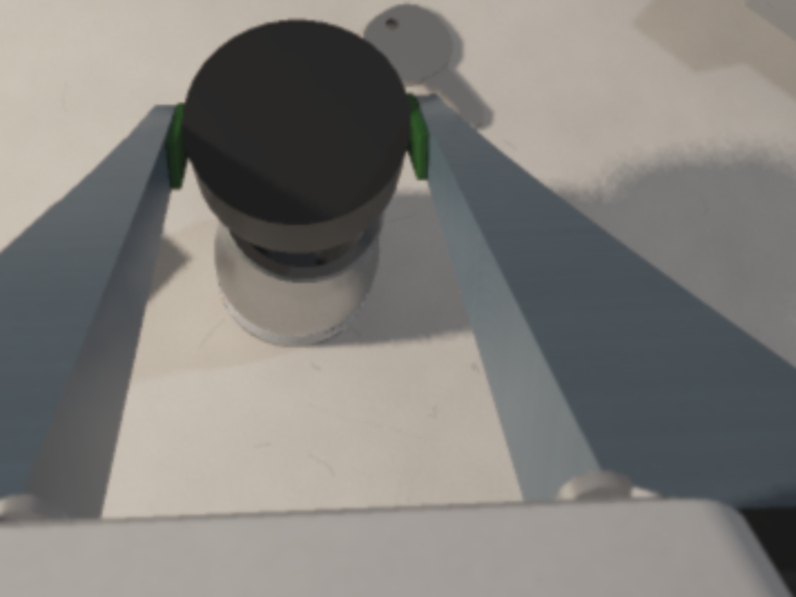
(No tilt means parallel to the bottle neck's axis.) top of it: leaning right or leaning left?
left

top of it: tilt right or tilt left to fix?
right

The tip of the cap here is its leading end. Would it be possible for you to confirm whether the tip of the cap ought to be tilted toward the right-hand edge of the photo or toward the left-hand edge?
It ought to be tilted toward the left-hand edge.

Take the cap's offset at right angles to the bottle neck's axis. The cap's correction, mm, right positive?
2.0 mm

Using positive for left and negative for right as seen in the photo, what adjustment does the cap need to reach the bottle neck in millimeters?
-2.0 mm

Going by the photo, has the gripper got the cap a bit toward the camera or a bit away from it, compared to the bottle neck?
A bit away from the camera, 1.8 mm.

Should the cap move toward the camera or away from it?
toward
